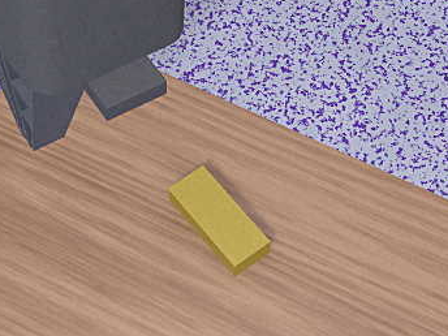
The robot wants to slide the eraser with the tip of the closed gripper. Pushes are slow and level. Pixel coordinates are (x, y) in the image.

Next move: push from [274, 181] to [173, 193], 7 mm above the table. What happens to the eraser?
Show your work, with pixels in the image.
In the image, it goes mostly left.
The center of mass is at [218, 220].
The push's line passes above the center of mass.
Pushing left, above the center of mass, turns it counterclockwise.
Answer: It slides, and turns counterclockwise by about 40° (seen from above).
